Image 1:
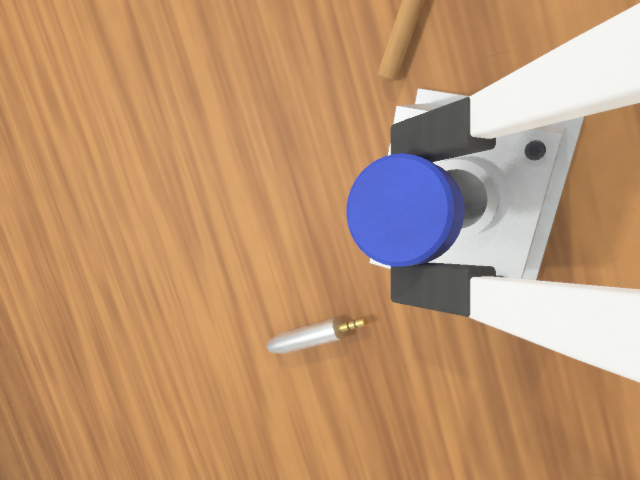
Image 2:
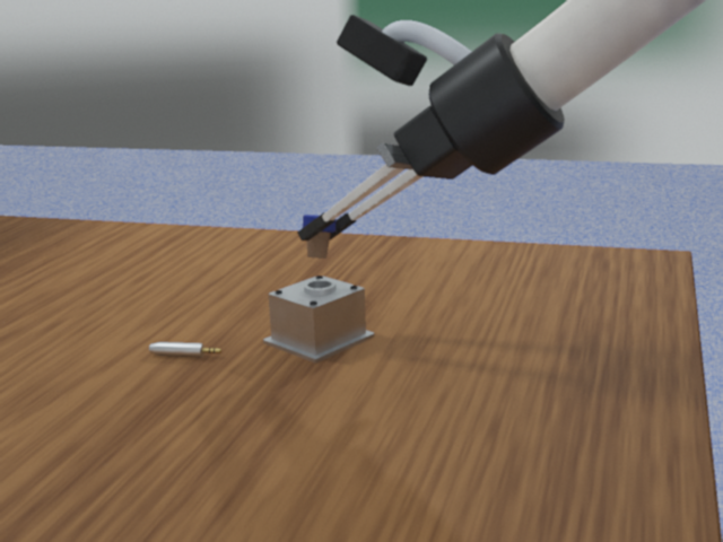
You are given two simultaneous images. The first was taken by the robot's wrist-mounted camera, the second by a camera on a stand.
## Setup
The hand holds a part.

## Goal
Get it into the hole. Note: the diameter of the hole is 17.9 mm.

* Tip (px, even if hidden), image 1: (435, 215)
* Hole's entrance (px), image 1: (456, 199)
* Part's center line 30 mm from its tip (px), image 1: (396, 210)
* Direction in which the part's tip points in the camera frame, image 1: [0.48, 0.00, 0.88]
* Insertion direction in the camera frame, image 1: [0.44, -0.25, 0.86]
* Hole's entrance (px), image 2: (319, 284)
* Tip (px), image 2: (317, 257)
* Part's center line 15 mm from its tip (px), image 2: (318, 236)
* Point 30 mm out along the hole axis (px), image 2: (317, 245)
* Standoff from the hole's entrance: 20.8 mm
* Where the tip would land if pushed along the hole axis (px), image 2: (318, 284)
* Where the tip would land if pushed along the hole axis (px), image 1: (453, 200)
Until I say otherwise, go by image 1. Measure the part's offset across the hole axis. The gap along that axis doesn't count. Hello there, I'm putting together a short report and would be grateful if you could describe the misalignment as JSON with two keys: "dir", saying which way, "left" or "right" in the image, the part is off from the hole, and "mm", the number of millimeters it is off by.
{"dir": "left", "mm": 0.8}
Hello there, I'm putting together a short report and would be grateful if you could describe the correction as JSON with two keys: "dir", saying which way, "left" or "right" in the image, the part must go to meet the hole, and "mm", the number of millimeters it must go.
{"dir": "right", "mm": 0.8}
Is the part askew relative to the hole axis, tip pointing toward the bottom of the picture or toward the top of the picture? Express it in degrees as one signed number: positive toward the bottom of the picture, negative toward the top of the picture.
+14
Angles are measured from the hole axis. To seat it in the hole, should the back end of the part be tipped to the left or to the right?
right
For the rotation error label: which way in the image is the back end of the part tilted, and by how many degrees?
Left, 3°
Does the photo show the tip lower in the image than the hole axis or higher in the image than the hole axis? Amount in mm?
Lower, 0.5 mm
